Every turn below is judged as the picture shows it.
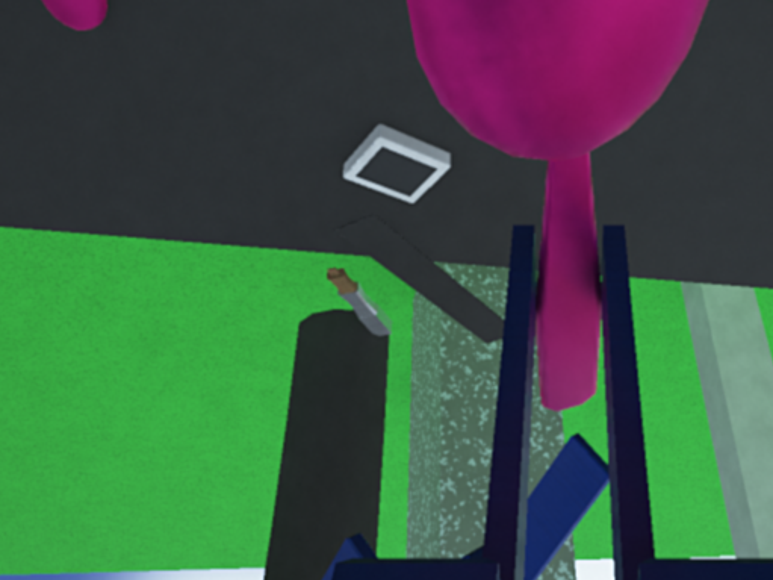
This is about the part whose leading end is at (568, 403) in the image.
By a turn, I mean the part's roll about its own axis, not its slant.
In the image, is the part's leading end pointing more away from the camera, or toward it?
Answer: Away

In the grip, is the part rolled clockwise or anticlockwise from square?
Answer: Anticlockwise
